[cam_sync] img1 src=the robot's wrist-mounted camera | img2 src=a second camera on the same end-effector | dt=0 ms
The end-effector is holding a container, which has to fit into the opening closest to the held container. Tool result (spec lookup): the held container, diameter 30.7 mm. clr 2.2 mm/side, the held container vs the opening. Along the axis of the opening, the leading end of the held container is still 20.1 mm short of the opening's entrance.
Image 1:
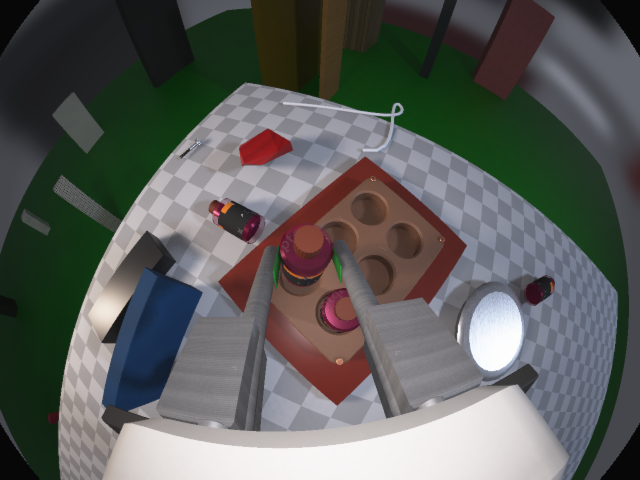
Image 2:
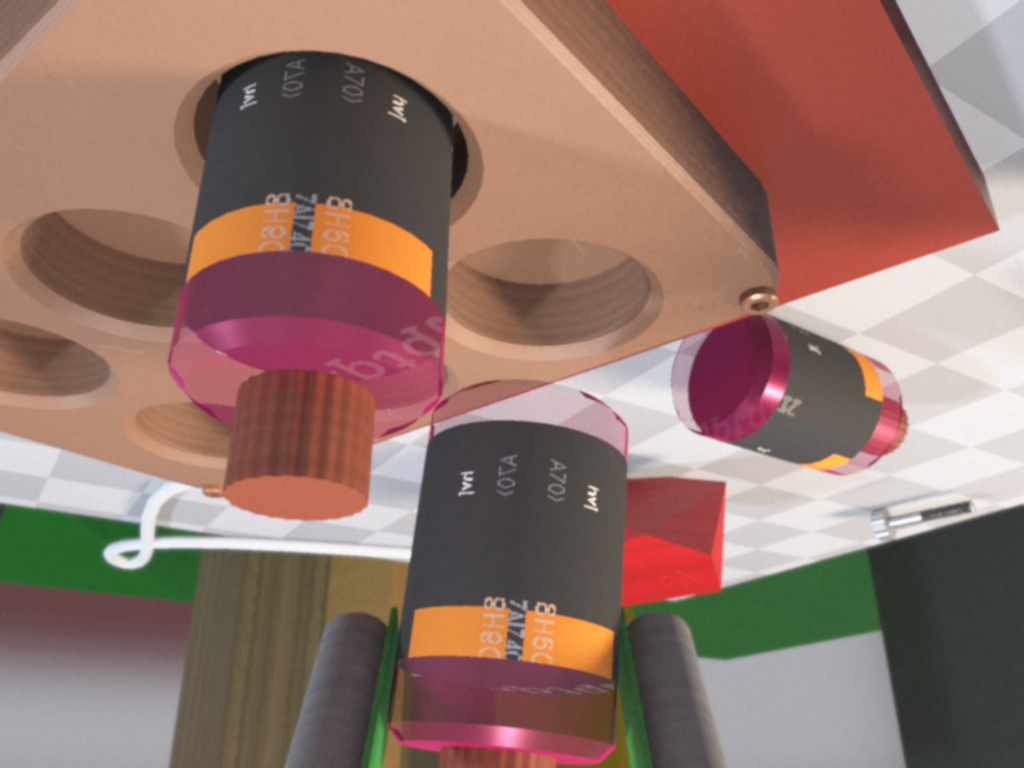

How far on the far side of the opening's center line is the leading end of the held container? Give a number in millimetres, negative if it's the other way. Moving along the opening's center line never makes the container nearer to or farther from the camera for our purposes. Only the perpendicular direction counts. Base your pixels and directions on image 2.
-0.2
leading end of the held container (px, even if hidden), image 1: (302, 267)
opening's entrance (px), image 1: (300, 273)
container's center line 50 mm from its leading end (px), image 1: (307, 245)
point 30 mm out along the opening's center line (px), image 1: (298, 264)
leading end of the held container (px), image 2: (530, 417)
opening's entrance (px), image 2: (545, 306)
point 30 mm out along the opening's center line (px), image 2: (548, 477)
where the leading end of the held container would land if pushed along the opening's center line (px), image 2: (529, 306)
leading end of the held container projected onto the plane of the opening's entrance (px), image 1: (303, 273)
